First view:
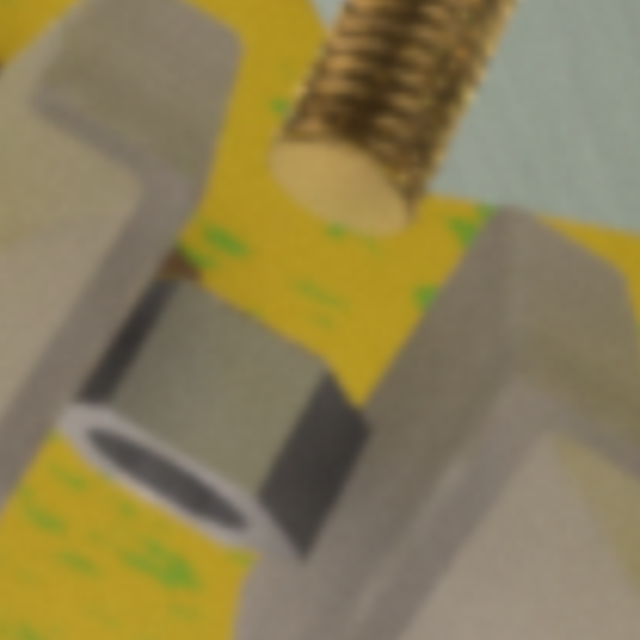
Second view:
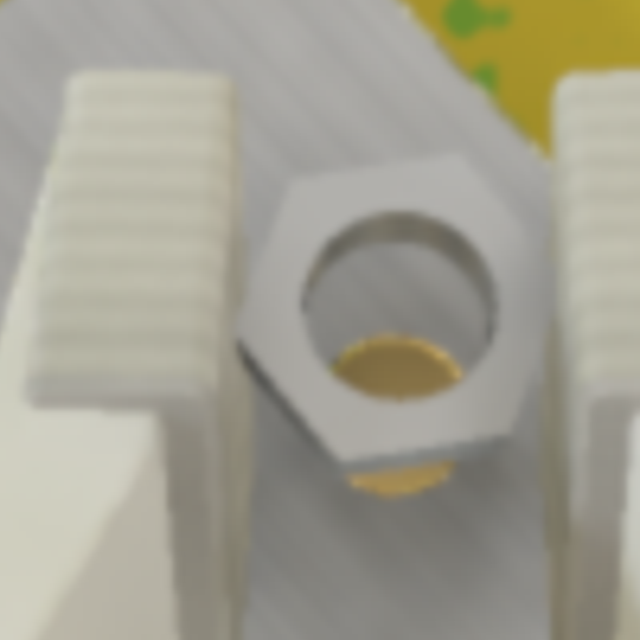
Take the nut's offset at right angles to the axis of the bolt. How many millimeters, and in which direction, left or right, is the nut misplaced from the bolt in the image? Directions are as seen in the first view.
1 mm, left
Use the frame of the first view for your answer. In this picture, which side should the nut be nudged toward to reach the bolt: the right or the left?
It should be nudged toward the right.
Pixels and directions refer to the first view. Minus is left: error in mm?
-1 mm
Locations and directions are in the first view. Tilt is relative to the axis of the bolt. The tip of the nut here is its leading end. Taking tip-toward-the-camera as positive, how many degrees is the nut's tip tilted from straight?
6.6 degrees
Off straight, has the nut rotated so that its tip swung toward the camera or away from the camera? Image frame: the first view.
Toward the camera
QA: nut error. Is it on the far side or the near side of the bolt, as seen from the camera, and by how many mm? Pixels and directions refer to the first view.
Far side, 4 mm
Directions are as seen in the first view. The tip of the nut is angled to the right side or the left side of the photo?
It is angled to the right side.
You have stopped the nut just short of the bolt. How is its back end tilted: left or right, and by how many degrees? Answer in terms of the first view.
Left, 3.4°
